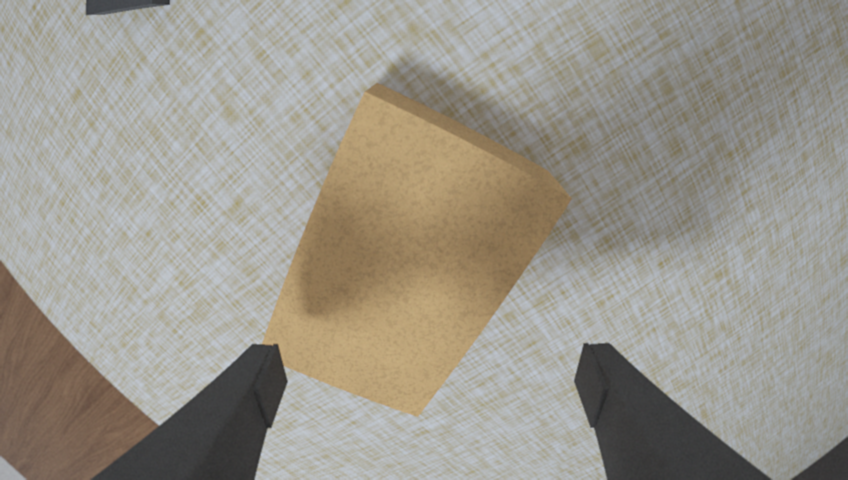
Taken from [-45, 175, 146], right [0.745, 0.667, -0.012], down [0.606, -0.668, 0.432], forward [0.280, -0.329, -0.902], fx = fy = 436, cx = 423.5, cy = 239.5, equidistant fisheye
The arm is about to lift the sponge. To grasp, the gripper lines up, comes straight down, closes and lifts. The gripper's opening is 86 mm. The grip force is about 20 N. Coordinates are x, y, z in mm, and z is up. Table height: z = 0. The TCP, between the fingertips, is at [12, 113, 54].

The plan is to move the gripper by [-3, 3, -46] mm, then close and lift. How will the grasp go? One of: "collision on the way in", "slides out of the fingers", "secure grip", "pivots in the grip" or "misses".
collision on the way in

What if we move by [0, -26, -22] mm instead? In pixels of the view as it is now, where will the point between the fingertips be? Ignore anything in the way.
[381, 364]

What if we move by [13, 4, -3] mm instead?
[471, 373]

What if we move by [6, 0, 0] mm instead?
[446, 377]
